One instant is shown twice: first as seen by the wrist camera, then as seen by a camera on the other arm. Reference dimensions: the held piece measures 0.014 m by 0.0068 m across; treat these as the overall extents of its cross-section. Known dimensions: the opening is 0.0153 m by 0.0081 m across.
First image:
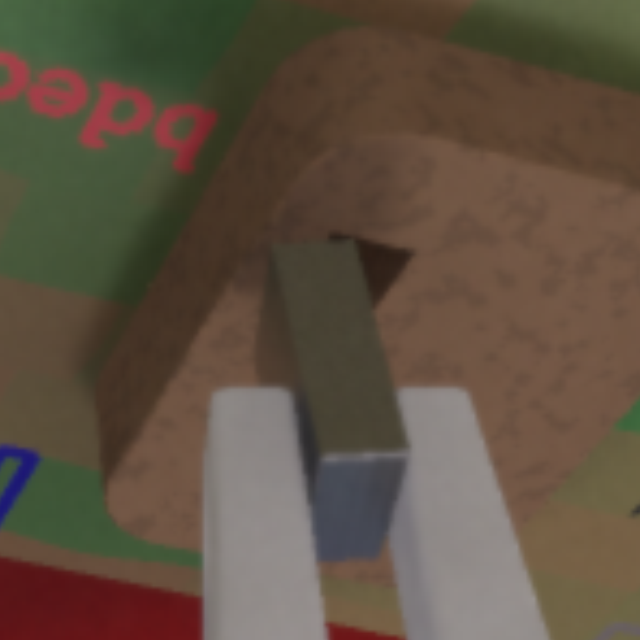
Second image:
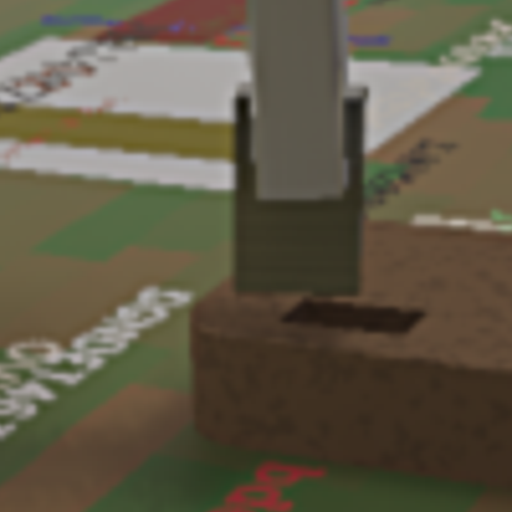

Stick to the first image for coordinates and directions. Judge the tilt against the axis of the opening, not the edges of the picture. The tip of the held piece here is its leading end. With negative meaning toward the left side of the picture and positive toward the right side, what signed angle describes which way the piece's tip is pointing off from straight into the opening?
-2°
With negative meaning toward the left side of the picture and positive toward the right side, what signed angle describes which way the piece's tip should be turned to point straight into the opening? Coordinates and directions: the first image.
+2°
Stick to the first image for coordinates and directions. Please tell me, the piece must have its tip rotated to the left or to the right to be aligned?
To the right.
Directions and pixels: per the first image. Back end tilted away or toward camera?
away
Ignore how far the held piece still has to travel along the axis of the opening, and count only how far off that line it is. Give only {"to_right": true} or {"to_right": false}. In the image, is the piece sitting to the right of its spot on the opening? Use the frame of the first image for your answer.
{"to_right": false}
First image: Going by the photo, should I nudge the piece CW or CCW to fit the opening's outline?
Nudge it 19° CW.
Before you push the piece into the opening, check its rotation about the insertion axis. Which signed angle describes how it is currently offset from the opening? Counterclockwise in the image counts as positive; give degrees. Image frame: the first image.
+19°
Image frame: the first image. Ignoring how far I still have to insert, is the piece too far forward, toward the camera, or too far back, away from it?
It's too far forward.
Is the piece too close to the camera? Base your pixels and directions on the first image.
Yes.
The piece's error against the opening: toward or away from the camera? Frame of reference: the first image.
Toward
